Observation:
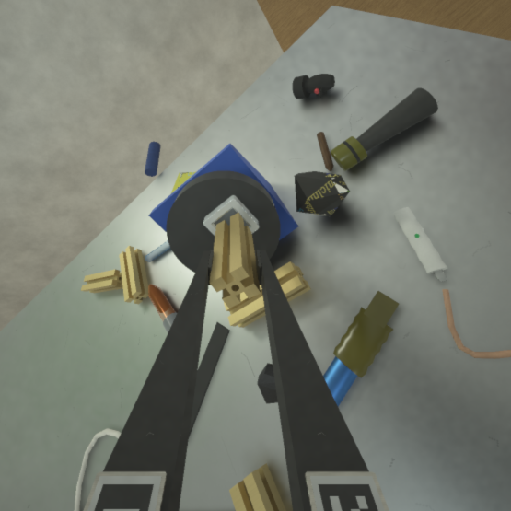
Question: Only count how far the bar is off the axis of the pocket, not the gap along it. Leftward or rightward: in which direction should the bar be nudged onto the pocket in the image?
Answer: Leftward
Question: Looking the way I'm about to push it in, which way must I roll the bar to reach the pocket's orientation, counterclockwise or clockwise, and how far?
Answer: Counterclockwise, 9°.
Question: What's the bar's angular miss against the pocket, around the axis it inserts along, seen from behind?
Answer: 9 degrees clockwise
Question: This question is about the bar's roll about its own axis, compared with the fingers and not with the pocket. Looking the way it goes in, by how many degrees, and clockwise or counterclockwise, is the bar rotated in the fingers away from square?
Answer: It's rotated 31° counterclockwise away from square.
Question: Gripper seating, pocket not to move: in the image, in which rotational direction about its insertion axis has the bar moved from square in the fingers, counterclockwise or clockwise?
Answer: Counterclockwise
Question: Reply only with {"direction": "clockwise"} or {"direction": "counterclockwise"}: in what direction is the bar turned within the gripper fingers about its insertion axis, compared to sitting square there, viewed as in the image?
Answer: {"direction": "counterclockwise"}
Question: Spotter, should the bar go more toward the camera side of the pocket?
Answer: Yes
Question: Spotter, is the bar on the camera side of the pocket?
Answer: No
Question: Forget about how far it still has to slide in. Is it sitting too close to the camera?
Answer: No
